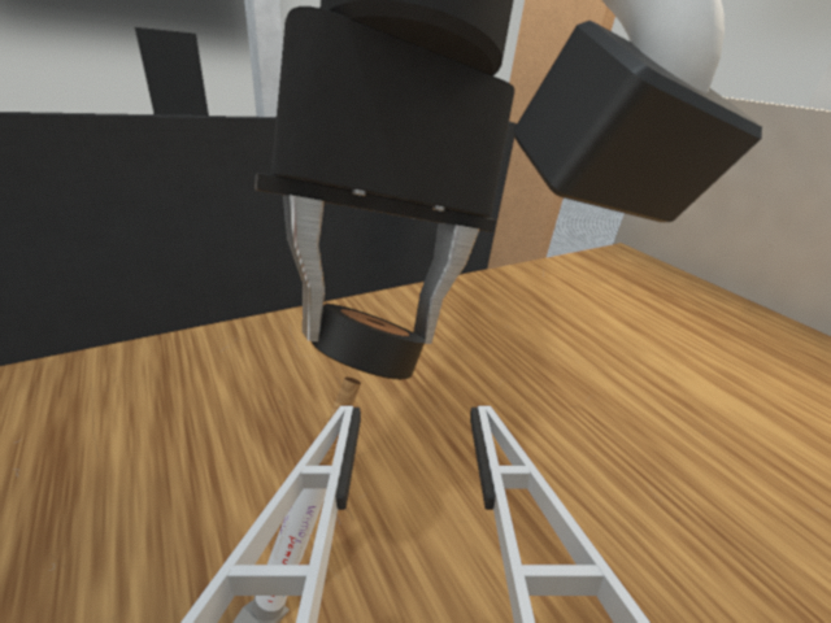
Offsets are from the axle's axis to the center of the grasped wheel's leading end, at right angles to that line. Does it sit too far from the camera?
Yes.
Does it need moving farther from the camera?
No.
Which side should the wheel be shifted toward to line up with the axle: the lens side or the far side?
the lens side
